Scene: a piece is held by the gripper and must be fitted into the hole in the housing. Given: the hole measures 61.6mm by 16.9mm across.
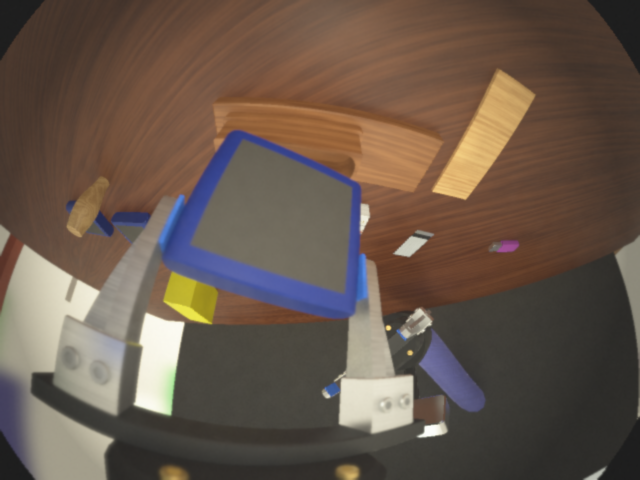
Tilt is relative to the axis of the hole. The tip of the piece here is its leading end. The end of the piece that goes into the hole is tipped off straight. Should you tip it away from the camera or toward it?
away

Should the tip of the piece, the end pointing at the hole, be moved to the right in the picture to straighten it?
No

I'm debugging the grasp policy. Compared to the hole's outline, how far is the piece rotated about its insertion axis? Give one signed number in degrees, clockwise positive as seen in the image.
19°

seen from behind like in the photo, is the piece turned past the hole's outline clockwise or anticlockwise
clockwise

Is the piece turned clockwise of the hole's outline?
Yes.

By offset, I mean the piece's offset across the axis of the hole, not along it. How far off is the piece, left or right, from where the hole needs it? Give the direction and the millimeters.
4.4 mm right

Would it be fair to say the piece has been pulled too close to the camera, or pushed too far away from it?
pulled

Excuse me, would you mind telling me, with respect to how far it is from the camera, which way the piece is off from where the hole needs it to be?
Too near the camera

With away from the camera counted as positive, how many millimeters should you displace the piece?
5.6 mm
